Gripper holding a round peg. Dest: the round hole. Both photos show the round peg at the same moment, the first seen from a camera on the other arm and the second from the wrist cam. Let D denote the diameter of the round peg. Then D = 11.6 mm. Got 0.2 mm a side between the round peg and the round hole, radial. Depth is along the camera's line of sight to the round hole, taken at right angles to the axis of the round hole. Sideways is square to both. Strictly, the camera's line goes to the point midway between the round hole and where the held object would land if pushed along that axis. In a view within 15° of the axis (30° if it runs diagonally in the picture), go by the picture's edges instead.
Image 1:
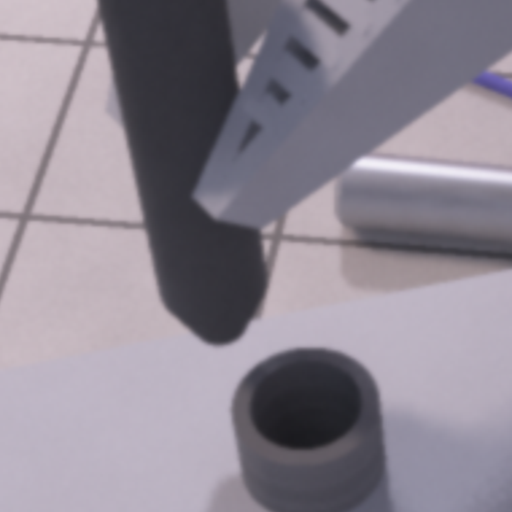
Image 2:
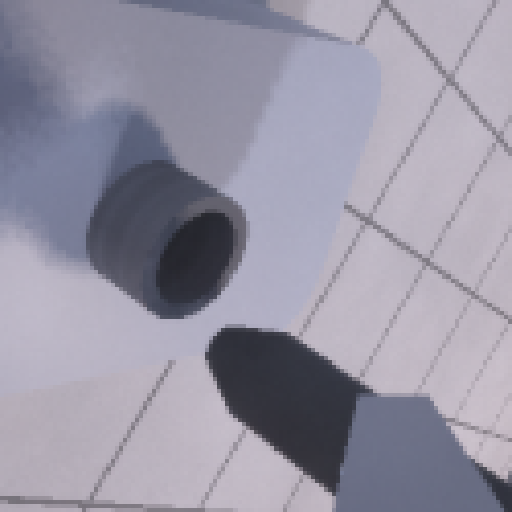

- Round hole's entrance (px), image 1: (305, 404)
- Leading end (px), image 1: (221, 325)
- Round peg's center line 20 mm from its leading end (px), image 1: (198, 199)
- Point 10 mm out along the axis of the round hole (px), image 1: (297, 345)
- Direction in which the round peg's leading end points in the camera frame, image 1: [-0.01, 0.65, 0.76]
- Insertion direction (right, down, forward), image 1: [-0.01, 0.65, 0.76]
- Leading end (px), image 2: (222, 346)
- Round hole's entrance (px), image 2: (197, 258)
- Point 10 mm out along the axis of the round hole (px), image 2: (258, 299)
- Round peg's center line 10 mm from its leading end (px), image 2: (281, 389)
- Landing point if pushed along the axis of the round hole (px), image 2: (211, 337)
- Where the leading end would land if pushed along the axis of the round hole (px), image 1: (223, 337)
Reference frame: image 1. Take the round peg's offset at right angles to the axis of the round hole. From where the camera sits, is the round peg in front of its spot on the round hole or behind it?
behind
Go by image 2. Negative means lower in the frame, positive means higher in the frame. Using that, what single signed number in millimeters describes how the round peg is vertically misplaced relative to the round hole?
-6.5 mm
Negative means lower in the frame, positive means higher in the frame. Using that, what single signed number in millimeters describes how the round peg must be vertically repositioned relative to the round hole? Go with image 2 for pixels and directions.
+6.5 mm
